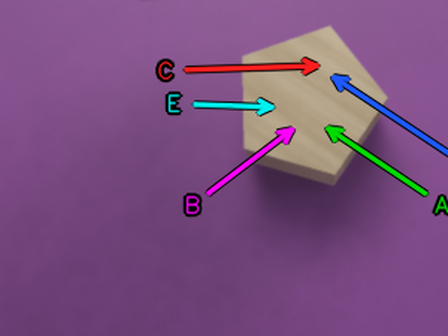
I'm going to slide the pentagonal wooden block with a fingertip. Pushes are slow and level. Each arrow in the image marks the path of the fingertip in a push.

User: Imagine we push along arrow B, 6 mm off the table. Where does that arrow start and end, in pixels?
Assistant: From (208, 192) to (291, 129)

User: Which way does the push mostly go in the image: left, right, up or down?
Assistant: right

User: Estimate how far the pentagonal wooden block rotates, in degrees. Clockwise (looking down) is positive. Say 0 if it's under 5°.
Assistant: 0
